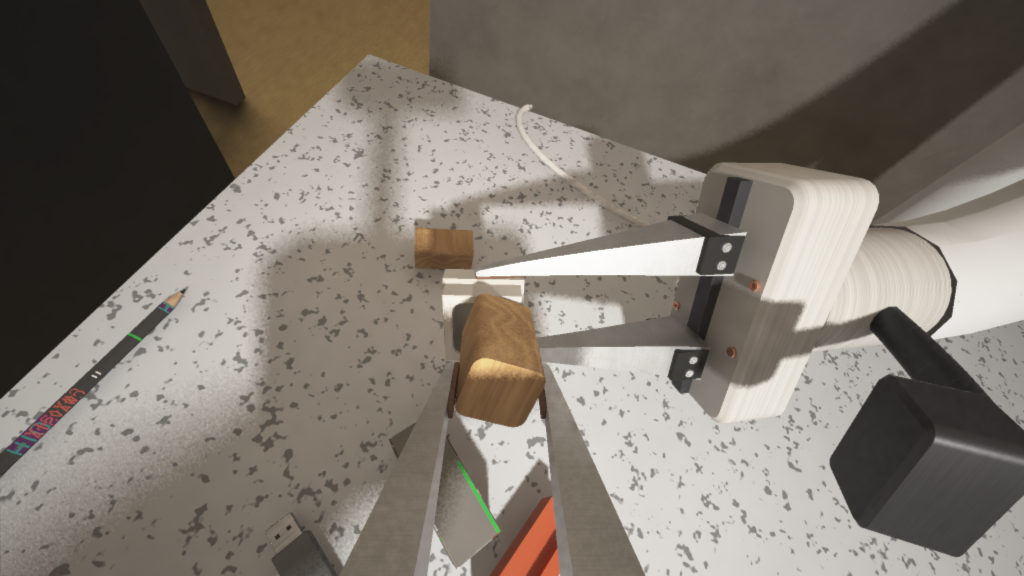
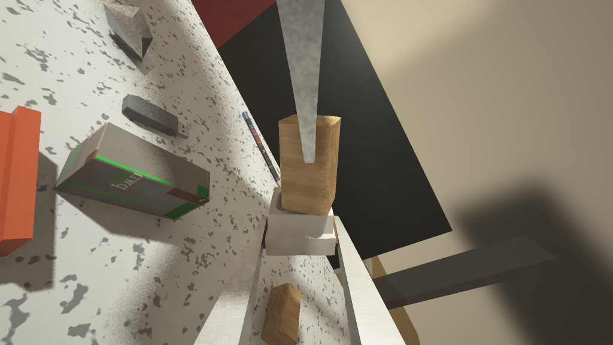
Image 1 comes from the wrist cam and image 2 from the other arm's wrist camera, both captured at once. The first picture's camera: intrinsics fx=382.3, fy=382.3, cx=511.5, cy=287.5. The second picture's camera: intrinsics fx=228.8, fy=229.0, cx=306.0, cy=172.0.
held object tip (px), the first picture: (496, 324)
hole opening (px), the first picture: (482, 330)
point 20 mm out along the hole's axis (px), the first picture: (479, 360)
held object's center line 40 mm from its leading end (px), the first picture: (500, 393)
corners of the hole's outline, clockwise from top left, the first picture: (451, 303), (512, 304), (510, 354), (453, 353)
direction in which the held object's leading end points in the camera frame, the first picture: [-0.06, -0.44, 0.89]
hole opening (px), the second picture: (300, 198)
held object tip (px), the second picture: (309, 200)
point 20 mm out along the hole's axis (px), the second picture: (300, 163)
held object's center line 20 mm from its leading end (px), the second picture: (310, 163)
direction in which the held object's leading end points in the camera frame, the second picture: [-0.01, 0.92, 0.40]
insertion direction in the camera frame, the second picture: [-0.01, 0.93, 0.36]
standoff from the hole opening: 2.2 mm
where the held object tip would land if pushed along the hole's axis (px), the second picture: (309, 204)
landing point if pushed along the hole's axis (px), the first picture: (496, 321)
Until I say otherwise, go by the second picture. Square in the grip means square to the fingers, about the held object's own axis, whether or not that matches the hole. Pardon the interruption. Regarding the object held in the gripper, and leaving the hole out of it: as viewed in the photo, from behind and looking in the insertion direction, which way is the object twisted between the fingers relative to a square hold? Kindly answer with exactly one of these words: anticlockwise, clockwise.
clockwise
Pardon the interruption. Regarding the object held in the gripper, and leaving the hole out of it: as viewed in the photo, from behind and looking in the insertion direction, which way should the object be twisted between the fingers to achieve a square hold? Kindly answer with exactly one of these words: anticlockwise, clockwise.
anticlockwise
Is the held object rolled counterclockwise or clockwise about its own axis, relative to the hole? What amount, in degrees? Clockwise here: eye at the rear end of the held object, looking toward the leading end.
clockwise, 20°
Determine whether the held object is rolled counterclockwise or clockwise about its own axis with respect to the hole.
clockwise
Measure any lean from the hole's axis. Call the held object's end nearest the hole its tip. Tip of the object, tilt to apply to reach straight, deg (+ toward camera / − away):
2°
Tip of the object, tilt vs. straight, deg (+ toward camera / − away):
-2°
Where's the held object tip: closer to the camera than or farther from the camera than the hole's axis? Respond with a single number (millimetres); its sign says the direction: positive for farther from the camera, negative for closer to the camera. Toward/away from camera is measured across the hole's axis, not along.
-5.7
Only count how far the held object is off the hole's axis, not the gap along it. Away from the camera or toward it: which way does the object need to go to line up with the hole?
away
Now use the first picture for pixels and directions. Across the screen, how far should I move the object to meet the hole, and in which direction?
5.5 mm to the left
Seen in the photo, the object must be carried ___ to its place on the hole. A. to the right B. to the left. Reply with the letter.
B
